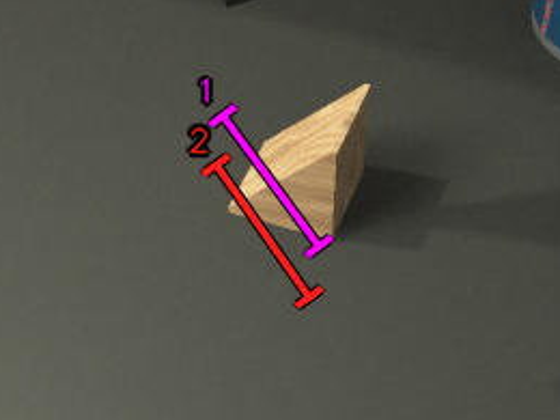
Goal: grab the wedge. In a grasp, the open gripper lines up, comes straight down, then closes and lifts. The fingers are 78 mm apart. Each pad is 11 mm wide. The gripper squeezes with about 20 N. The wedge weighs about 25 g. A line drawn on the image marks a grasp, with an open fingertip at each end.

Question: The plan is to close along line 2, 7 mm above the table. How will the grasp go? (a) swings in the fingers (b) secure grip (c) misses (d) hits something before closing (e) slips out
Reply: e
